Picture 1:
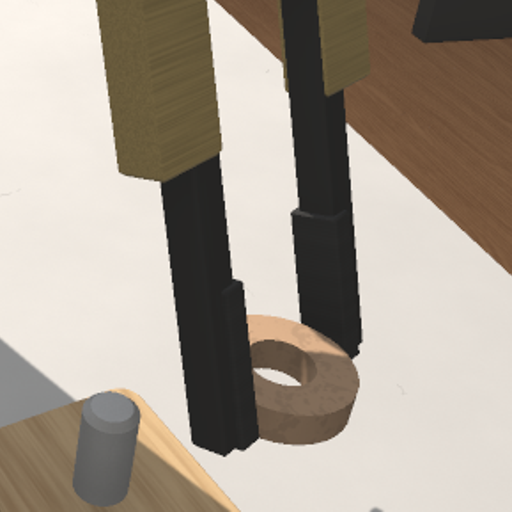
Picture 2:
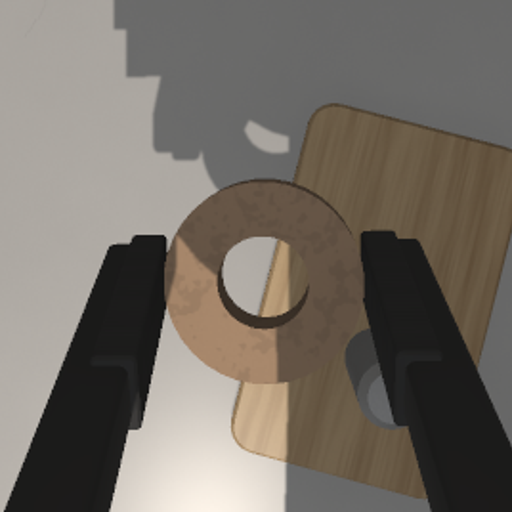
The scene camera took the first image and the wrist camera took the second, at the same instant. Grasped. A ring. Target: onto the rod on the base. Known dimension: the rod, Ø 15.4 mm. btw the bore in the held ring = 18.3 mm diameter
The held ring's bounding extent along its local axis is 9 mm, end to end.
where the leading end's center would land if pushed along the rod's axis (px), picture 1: (266, 419)
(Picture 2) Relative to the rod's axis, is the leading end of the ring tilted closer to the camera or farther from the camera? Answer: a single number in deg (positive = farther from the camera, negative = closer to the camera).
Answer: 1
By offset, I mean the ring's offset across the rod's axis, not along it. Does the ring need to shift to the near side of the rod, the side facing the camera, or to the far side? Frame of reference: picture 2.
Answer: far
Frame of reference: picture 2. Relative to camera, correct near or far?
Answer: Far
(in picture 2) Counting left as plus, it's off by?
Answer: 17.8 mm
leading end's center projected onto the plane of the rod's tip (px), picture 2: (265, 264)
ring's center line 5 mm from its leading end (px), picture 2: (264, 278)
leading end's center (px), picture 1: (273, 391)
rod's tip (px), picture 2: (393, 398)
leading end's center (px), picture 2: (265, 273)
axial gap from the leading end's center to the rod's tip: 9.6 mm
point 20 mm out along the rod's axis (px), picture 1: (121, 346)
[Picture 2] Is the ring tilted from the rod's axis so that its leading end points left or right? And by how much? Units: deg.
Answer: right, 4 deg
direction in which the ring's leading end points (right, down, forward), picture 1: [-0.15, 0.90, 0.42]
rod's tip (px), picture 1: (112, 406)
